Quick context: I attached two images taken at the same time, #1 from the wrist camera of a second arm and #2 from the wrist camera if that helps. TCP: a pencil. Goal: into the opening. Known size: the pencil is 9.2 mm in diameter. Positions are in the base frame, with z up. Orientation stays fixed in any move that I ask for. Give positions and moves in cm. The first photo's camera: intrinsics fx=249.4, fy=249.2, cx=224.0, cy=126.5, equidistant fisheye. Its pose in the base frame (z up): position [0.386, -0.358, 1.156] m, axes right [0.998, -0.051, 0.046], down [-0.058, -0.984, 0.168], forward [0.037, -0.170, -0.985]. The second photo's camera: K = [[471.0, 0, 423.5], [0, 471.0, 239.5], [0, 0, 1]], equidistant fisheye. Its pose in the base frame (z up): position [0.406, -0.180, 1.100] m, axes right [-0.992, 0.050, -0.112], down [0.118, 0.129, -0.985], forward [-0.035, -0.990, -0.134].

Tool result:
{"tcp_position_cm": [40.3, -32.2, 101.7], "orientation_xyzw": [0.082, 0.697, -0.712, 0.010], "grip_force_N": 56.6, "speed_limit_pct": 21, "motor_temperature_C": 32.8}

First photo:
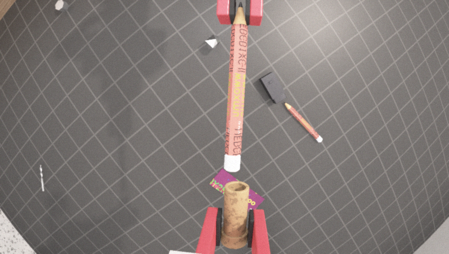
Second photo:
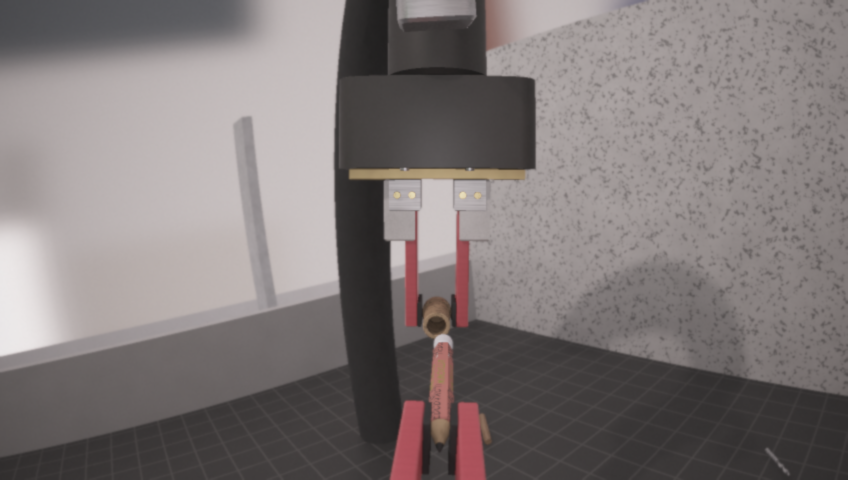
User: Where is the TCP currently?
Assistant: [40.3, -32.2, 101.7]

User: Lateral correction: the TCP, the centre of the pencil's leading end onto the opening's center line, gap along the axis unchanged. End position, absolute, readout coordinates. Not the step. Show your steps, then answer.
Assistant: Now at [40.3, -32.2, 101.7]
Move by [0.3, -0.1, 0.7]
x: 40.3 + 0.3 = 40.6
y: -32.2 - 0.1 = -32.3
z: 101.7 + 0.7 = 102.4
=> [40.6, -32.3, 102.4]

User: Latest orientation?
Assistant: [0.082, 0.697, -0.712, 0.010]
